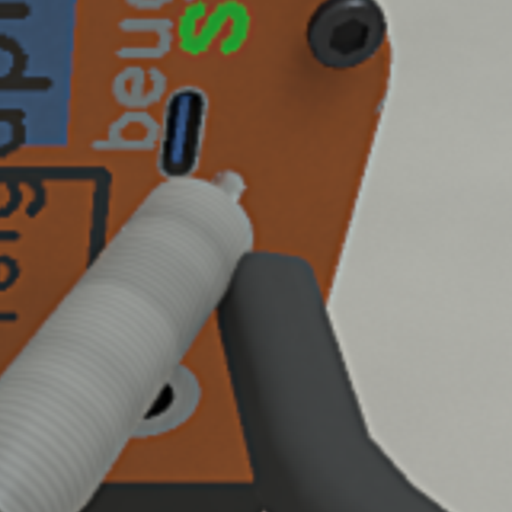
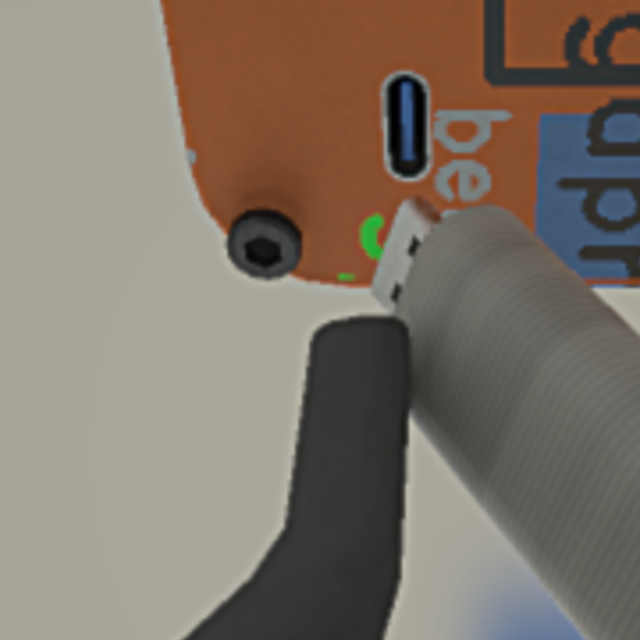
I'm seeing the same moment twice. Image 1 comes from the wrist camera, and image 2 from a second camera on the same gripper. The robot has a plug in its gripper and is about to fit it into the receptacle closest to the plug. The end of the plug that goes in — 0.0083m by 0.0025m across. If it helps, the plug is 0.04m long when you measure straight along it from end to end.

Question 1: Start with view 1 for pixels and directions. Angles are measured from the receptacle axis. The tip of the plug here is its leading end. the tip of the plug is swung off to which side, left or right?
right

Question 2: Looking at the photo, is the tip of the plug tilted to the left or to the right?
To the right.

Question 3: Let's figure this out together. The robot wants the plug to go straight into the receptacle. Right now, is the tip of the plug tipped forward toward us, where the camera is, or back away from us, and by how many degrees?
Back away from us, 11 degrees.

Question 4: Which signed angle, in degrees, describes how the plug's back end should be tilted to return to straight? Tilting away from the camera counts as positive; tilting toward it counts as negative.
+11°

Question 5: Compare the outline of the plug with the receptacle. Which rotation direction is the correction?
Counterclockwise

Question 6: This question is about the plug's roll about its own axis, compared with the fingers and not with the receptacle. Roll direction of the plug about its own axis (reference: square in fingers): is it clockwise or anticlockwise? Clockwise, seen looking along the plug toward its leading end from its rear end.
clockwise

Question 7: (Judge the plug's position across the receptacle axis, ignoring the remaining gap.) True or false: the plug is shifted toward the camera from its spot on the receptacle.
True

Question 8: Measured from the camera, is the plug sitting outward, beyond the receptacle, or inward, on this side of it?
Inward
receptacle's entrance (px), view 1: (182,134)
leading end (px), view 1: (210,207)
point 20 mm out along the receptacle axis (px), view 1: (216,276)
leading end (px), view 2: (397,247)
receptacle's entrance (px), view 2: (407,127)
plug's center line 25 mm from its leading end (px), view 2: (597,466)
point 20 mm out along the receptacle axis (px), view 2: (396,283)
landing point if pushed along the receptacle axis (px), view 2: (404,147)
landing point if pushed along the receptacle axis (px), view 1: (187,117)

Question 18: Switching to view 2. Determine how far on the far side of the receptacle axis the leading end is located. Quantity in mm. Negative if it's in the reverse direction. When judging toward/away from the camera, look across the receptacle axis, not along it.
1.7

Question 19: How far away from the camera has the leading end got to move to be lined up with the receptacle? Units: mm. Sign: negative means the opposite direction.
-1.7
